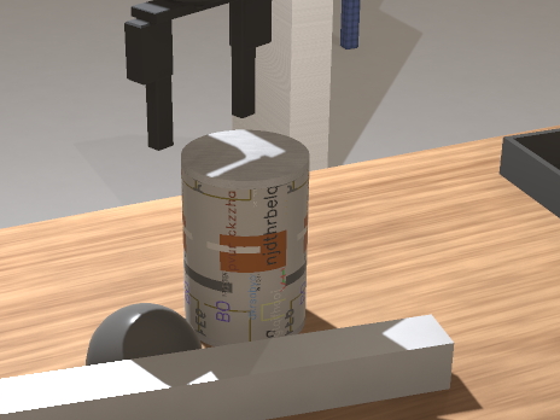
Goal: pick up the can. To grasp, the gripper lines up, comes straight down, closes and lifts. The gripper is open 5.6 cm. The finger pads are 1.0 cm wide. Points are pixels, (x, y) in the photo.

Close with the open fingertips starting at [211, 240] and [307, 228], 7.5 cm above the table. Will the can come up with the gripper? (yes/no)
no
